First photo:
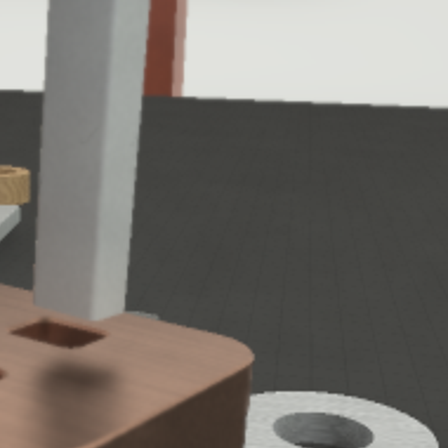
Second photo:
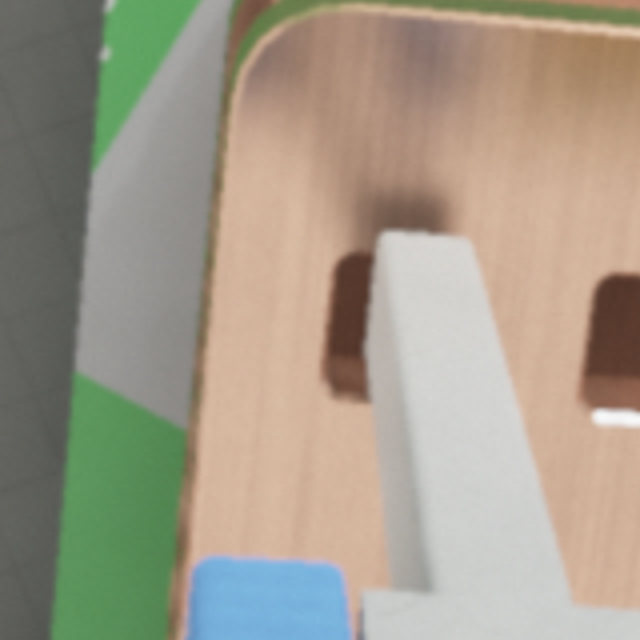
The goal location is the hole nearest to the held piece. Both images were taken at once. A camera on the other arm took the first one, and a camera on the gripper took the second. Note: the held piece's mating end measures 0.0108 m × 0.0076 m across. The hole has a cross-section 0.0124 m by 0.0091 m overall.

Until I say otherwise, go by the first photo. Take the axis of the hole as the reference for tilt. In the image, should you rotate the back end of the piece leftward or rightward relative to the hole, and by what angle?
Leftward, 3°
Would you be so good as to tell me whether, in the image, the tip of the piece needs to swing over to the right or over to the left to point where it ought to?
It needs to swing 3° over to the right.
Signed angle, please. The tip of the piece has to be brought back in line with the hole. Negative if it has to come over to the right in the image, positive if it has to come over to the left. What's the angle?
-3°
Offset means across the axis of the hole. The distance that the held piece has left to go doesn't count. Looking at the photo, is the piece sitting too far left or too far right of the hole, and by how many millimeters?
Too far right, 2.8 mm
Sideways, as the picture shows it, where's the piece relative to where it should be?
Too far right
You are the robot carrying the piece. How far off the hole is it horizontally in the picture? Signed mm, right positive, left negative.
+2.8 mm
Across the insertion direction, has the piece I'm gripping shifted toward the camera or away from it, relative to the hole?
It has shifted toward the camera.
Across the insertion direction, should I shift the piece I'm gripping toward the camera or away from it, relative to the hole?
I should shift it away from the camera.
